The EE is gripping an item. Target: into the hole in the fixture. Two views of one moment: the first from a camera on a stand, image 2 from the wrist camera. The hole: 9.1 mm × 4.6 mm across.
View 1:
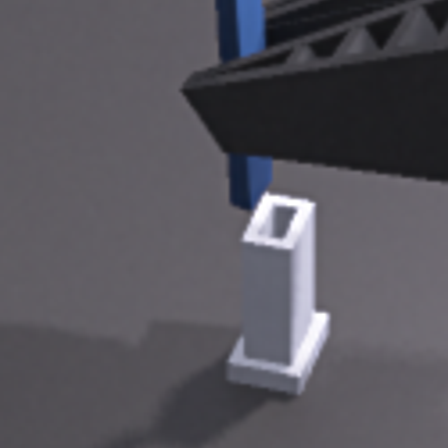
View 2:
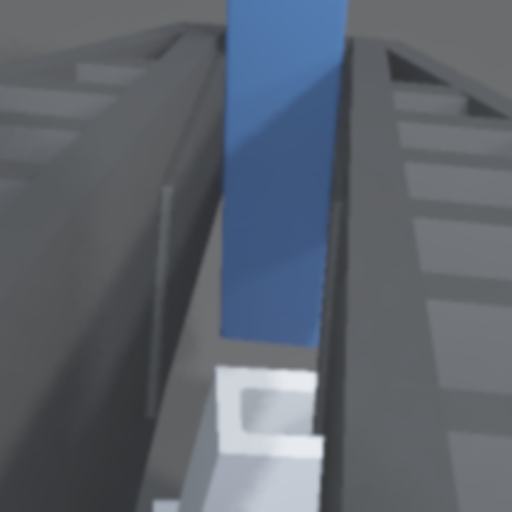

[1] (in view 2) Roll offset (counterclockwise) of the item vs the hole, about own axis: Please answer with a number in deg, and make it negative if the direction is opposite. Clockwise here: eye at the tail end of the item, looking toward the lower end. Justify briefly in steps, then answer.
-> Across its lower end, its midline runs from (222, 319) to (319, 329)
Matched to the hole, that would run from (221, 325) to (319, 322)
So it's rolled about 9° clockwise
Final answer: -9

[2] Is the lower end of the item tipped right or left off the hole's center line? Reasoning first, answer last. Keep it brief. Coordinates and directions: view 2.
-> Lower end at (270, 324)
30 mm back along its center line: (283, 74)
If it were straight, that would be at (345, 74)
The difference has a component of 58.2 px left
At about 13.65 px/mm, that's 58.2 / 13.65 = 4.3 mm
Its tail end leans asin(4.3 / 30) = 8° that way, so its lower end points right
Final answer: right

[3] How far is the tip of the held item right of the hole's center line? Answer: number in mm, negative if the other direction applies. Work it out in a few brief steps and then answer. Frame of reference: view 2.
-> Lower end at (270, 324), hole at (291, 412)
Gap along the axis ≈ 7.5 mm
Pushed straight in, it lands at (254, 376)
Its miss has a component of 46.1 px left
Scale that way ≈ 11.51 px/mm
Offset = 46.1 / 11.51 = 4.0 mm
Final answer: -4.0

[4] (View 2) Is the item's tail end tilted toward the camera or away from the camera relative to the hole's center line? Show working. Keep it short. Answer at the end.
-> Lower end at (270, 324)
30 mm back along its center line: (283, 74)
If it were straight, that would be at (345, 74)
The difference has a component of 15.6 px toward the camera
At about 9.3 px/mm, that's 15.6 / 9.3 = 1.7 mm
Its tail end leans asin(1.7 / 30) = 3° that way, so its lower end points away from the camera
Final answer: toward

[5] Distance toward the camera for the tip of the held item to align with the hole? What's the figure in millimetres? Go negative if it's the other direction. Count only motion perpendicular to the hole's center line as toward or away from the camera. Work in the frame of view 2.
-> 2.4

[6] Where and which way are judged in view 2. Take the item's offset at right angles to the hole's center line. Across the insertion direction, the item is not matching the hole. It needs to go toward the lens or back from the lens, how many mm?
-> Toward the lens, 2.4 mm.

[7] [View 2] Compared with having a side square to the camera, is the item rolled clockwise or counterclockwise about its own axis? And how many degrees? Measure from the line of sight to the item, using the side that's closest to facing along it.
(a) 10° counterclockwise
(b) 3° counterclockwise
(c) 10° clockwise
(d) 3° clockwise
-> d

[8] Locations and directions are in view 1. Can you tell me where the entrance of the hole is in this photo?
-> (278, 221)

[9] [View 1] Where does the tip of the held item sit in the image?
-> (251, 192)

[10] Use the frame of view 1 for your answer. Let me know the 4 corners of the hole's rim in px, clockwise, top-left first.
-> (272, 202), (299, 207), (283, 240), (256, 235)

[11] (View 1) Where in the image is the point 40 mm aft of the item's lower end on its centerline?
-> (239, 9)

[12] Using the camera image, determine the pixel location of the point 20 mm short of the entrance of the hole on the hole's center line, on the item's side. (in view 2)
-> (340, 266)

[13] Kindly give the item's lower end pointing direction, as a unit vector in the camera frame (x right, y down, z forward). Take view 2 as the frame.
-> [-0.03, 0.77, 0.64]

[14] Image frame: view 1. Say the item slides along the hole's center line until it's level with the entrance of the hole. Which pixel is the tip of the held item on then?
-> (252, 228)
